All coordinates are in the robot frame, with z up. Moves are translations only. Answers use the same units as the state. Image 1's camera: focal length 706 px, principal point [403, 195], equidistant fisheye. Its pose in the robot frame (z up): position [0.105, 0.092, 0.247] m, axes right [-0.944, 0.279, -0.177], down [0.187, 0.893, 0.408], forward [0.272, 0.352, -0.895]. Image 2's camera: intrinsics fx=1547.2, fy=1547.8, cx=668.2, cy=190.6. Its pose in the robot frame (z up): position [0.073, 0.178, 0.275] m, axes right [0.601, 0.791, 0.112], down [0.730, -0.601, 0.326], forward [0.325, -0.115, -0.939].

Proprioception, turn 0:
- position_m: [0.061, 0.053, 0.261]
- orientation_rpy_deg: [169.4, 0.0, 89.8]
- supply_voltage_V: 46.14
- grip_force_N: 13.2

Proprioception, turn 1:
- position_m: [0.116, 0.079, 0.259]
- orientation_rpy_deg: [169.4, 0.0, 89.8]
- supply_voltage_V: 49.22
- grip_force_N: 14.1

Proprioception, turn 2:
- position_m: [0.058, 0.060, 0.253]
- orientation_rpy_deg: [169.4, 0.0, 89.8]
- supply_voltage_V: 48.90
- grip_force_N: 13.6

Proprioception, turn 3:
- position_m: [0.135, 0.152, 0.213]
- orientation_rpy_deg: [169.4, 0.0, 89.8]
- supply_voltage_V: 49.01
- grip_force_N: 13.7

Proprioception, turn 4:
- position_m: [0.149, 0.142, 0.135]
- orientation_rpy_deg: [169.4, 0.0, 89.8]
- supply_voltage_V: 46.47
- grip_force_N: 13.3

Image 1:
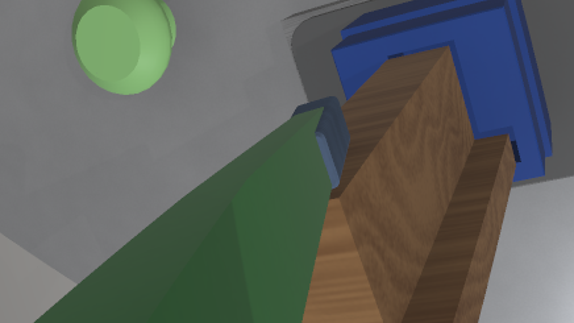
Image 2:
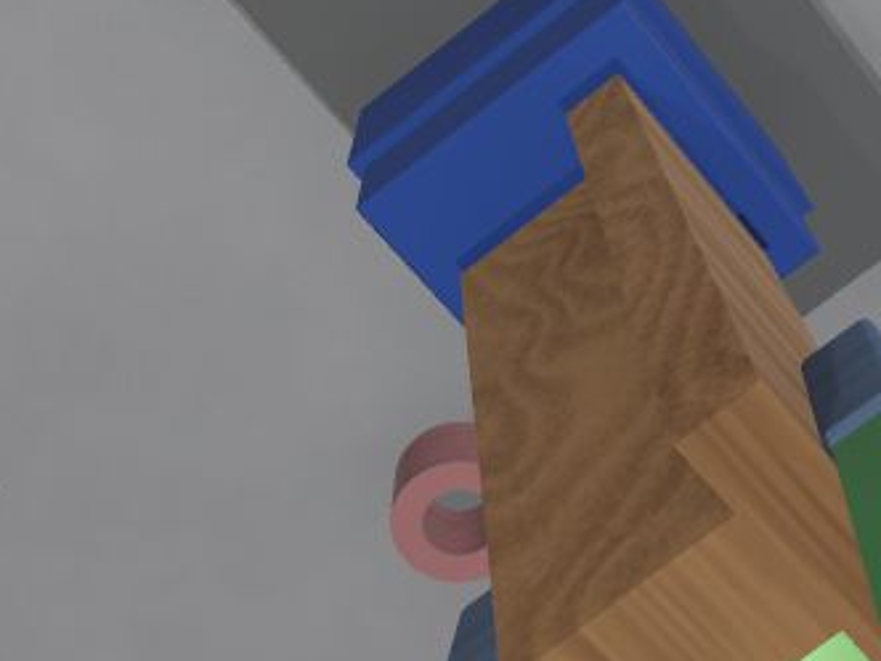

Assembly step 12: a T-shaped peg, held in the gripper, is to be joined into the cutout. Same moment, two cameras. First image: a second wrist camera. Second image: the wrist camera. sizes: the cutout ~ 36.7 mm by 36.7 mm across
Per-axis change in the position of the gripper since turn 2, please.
[0.091, 0.082, -0.118]
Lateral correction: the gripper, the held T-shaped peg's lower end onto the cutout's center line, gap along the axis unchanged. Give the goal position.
[0.149, 0.142, 0.135]
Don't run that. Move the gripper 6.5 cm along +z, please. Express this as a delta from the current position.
[0.000, 0.000, 0.065]
